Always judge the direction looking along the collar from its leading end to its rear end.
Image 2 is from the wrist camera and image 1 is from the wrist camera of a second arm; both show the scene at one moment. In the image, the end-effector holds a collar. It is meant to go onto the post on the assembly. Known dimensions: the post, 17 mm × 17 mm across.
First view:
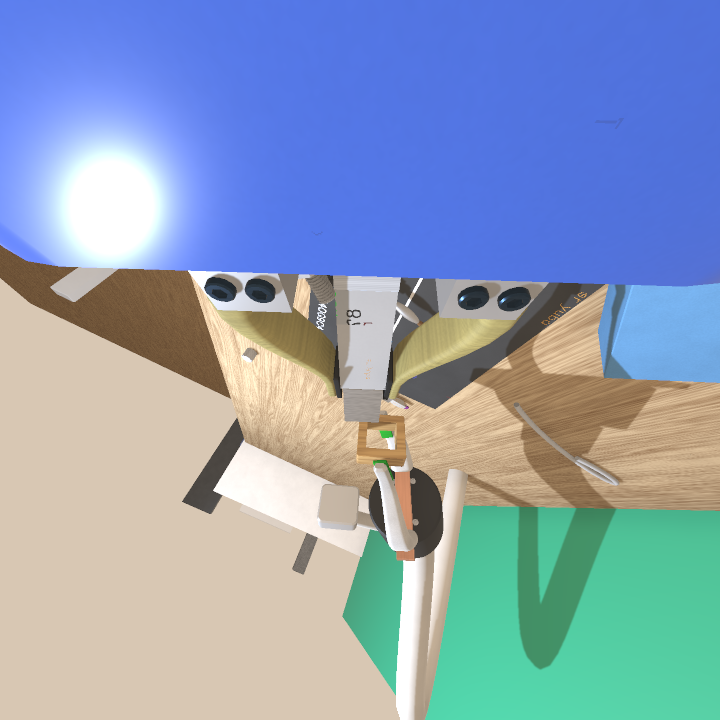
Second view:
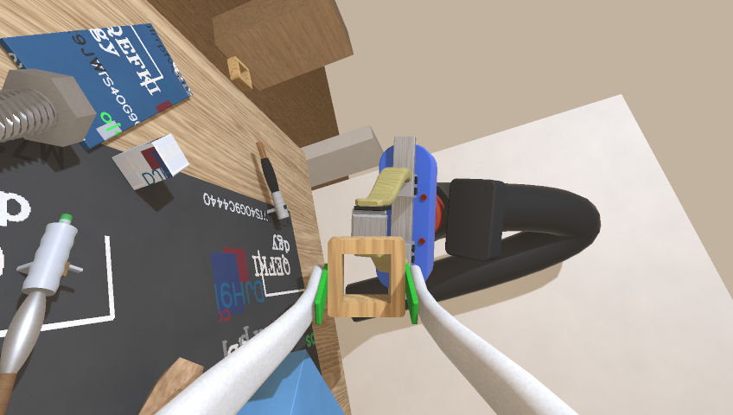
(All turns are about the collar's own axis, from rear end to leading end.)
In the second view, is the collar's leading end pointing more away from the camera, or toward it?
away
